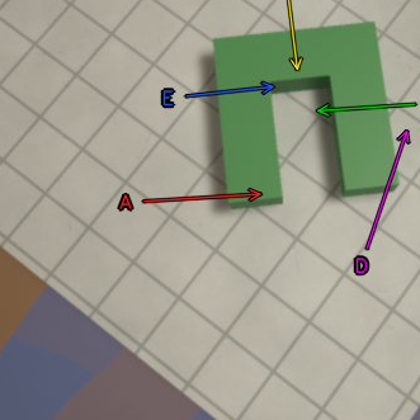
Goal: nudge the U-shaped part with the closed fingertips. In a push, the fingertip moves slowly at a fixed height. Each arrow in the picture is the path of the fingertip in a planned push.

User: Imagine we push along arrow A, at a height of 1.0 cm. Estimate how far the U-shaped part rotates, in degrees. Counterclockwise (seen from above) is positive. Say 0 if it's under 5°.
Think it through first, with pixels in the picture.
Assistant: The push goes from (143, 201) to (260, 194).
In the picture, it goes mostly right.
The center of mass is at (302, 106).
The push's line passes below the center of mass.
Pushing right, below the center of mass, turns it counterclockwise.
Answer: 18
